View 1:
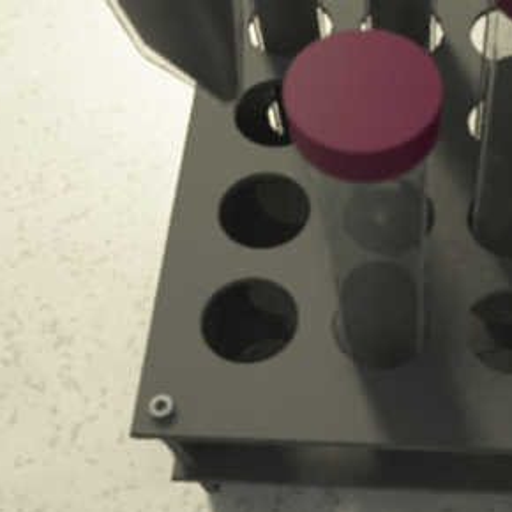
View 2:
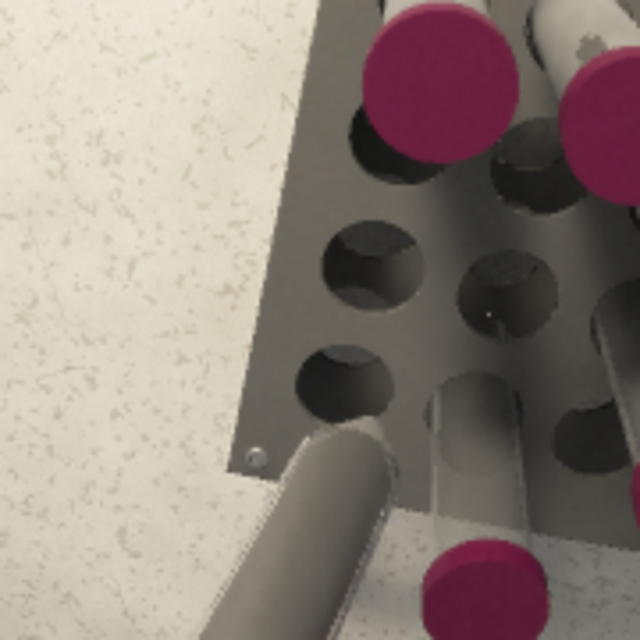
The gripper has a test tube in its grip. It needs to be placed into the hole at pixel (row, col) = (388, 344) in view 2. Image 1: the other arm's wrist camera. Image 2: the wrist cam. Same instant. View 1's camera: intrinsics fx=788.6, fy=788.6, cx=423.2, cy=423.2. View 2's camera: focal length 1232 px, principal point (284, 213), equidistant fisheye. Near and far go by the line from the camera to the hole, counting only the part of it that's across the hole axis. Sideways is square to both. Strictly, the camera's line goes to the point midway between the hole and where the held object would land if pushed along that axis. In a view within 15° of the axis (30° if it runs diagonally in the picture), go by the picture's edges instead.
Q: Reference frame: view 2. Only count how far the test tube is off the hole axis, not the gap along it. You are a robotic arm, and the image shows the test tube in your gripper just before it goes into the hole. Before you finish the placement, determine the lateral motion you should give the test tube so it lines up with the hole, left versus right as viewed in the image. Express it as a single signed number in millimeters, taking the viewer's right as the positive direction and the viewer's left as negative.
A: -4.9 mm

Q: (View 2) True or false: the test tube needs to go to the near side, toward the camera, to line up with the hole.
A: False

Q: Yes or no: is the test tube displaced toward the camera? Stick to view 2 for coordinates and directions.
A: Yes

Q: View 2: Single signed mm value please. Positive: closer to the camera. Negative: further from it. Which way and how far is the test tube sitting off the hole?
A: 15.9

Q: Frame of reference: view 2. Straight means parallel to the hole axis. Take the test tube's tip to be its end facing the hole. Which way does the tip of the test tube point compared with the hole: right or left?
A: Right

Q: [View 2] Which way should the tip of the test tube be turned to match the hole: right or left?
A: Left

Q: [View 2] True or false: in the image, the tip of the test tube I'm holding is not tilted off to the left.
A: True
